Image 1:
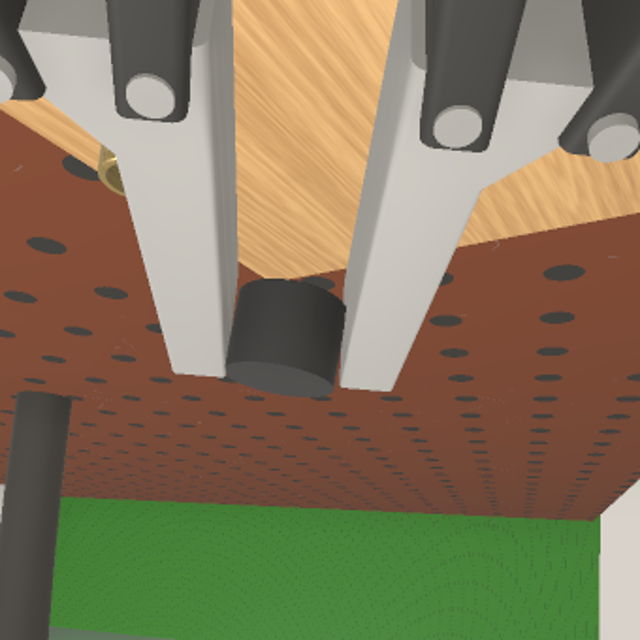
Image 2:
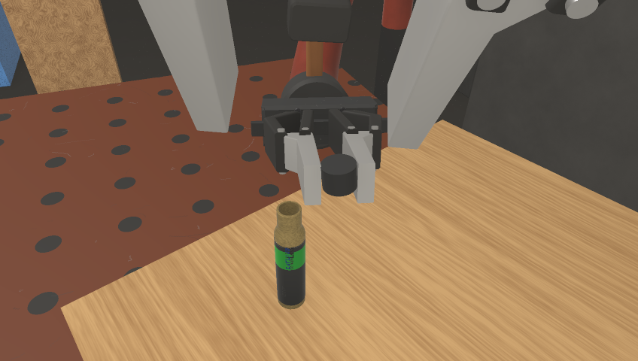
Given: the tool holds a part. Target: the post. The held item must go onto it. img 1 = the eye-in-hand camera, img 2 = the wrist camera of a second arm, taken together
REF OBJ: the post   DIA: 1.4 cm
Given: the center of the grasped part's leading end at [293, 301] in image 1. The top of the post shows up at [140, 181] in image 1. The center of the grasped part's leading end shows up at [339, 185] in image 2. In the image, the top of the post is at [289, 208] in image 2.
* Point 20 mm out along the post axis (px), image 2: [288, 179]
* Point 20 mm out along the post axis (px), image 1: [127, 295]
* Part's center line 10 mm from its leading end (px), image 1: [282, 357]

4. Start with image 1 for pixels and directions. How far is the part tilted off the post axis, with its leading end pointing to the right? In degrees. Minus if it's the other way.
5.8
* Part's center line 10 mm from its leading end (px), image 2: [338, 170]
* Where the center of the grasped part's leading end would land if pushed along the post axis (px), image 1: [300, 205]
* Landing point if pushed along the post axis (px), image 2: [338, 210]

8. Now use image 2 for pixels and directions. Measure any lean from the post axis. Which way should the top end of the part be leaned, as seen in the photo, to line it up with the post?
Right

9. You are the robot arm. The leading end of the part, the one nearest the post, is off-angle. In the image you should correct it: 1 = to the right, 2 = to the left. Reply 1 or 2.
2

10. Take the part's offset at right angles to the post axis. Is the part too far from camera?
No

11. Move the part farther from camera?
Yes
